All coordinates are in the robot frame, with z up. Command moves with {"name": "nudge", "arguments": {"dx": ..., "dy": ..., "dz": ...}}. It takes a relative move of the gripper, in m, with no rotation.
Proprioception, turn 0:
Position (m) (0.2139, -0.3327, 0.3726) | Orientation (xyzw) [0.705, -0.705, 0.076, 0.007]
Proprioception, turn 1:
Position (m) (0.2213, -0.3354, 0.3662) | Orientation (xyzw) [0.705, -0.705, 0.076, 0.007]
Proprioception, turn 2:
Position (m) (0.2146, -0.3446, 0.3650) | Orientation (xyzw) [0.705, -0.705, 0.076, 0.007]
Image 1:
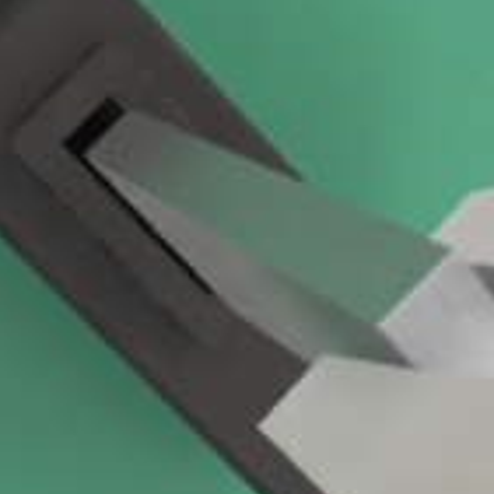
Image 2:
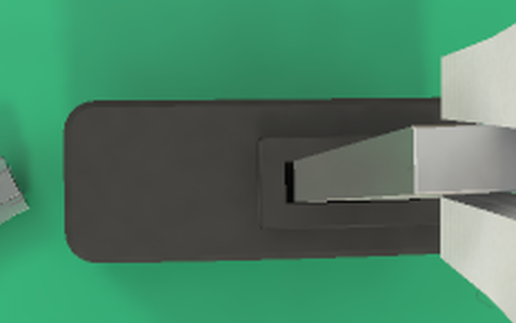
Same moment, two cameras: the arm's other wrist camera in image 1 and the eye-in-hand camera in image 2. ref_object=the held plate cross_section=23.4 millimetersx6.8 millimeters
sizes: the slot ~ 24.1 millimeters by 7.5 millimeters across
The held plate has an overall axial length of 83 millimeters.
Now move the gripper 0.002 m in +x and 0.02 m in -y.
{"name": "nudge", "arguments": {"dx": 0.0020, "dy": -0.0200, "dz": 0.0000}}
